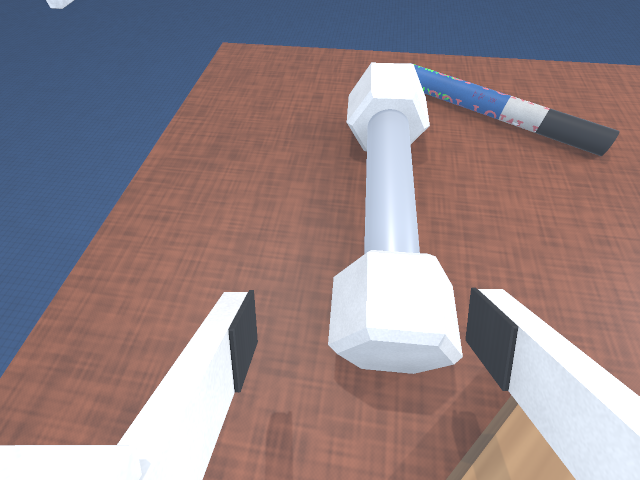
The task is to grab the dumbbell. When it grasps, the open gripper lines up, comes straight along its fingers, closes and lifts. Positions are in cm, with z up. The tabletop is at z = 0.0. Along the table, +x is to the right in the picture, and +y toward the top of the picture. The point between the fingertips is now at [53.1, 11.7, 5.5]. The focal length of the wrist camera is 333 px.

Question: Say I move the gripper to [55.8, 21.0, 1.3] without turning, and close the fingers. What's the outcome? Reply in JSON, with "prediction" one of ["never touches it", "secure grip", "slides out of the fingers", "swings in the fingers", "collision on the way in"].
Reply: {"prediction": "secure grip"}

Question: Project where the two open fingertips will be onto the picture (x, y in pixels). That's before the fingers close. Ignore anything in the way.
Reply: [337, 184] and [448, 182]
